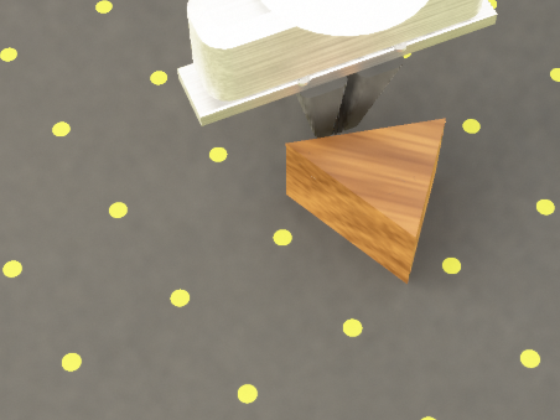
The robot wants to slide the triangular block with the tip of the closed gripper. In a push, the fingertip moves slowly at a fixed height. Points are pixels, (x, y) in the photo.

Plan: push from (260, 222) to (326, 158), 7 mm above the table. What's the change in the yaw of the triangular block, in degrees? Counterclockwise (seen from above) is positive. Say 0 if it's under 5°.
-54
